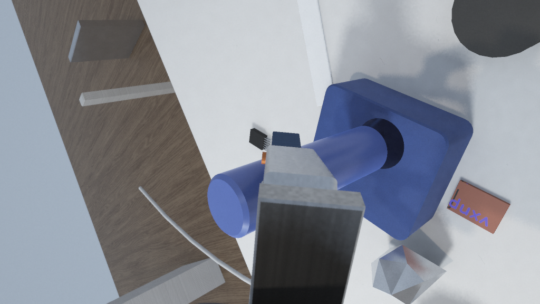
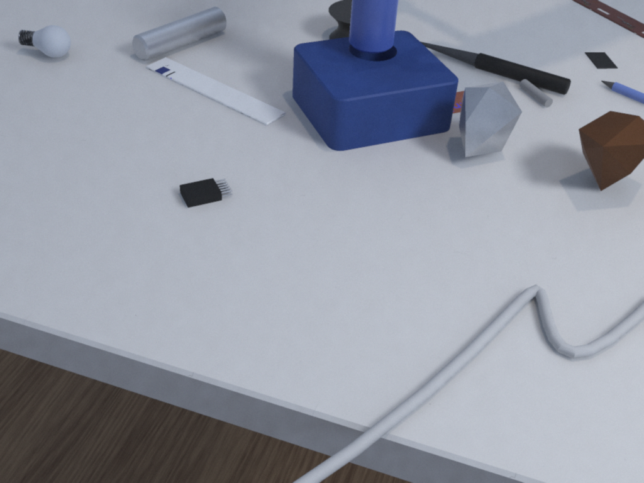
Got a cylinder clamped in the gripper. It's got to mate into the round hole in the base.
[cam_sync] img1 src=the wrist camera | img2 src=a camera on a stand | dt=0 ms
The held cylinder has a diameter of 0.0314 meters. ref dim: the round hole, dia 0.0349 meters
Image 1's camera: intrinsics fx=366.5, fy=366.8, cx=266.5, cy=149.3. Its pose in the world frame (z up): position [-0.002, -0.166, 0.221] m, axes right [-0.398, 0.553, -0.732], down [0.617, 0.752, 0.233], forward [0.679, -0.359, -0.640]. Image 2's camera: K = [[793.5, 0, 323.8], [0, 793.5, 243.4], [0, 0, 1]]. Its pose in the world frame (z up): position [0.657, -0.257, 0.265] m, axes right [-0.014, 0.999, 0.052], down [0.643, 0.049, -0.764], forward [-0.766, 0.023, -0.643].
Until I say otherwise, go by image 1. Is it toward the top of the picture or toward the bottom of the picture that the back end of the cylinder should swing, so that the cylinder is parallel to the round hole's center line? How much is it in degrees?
0 degrees
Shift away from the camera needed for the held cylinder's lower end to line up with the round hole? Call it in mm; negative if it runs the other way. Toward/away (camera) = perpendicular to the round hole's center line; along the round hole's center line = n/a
-5.6
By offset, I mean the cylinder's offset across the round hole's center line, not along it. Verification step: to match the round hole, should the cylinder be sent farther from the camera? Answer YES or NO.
NO
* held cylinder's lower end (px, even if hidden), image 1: (367, 148)
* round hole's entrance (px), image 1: (379, 143)
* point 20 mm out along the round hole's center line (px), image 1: (362, 150)
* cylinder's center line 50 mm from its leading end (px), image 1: (319, 168)
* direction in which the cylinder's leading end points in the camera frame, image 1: [0.73, -0.23, 0.64]
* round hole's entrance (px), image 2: (372, 49)
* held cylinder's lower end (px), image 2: (370, 44)
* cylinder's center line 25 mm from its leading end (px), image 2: (374, 10)
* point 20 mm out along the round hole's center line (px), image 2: (375, 23)
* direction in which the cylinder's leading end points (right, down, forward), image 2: [-0.05, 0.76, 0.64]
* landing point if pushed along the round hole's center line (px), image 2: (370, 52)
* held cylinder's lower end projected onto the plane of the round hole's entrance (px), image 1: (372, 146)
